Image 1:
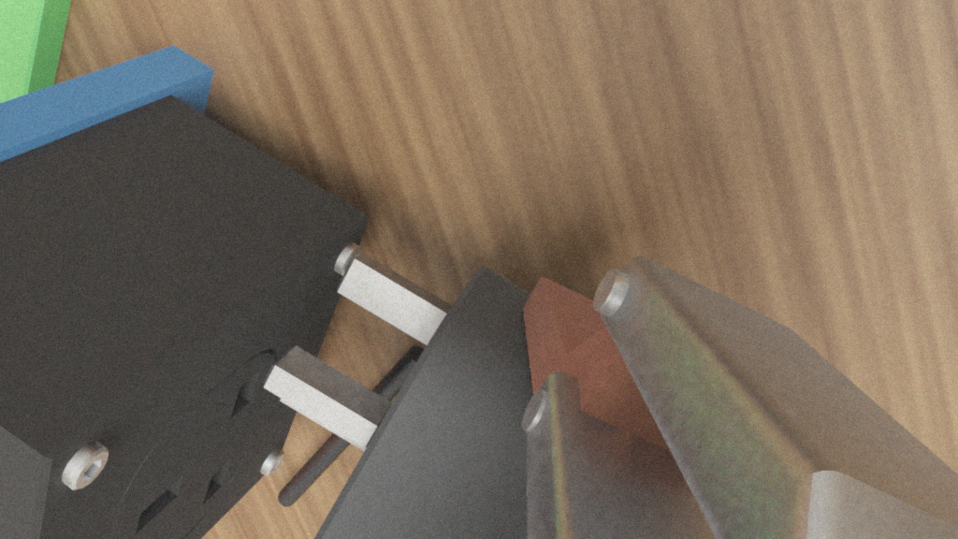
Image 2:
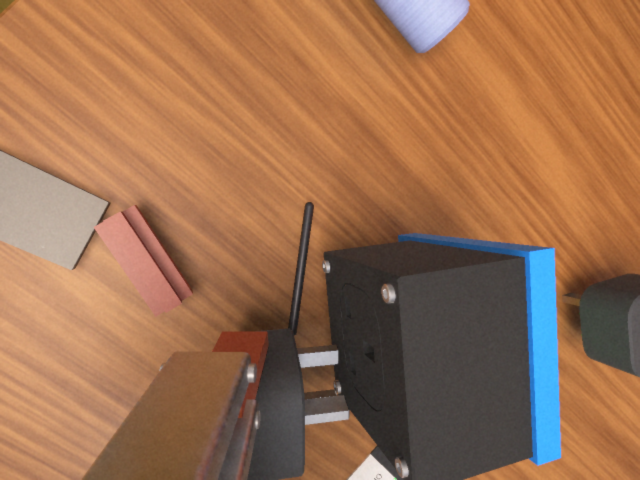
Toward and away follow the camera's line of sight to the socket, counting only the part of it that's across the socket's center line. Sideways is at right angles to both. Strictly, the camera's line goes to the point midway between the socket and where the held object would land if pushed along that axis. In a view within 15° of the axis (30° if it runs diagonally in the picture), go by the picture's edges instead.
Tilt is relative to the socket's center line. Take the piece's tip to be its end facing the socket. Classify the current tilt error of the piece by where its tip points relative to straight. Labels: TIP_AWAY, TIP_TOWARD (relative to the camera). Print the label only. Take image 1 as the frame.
TIP_TOWARD

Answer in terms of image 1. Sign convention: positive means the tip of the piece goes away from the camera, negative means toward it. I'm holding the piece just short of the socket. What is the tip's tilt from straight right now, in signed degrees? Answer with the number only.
-7

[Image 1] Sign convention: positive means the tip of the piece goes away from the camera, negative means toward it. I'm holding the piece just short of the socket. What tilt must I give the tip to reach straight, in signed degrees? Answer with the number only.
7

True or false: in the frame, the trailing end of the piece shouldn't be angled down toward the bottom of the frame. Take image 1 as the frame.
False

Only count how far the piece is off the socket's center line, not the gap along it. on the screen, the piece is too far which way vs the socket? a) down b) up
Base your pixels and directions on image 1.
b

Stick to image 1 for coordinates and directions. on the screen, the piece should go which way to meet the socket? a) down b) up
a

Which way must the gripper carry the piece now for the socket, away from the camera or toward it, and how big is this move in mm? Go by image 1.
Away from the camera, 9 mm.

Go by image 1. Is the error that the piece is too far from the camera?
No
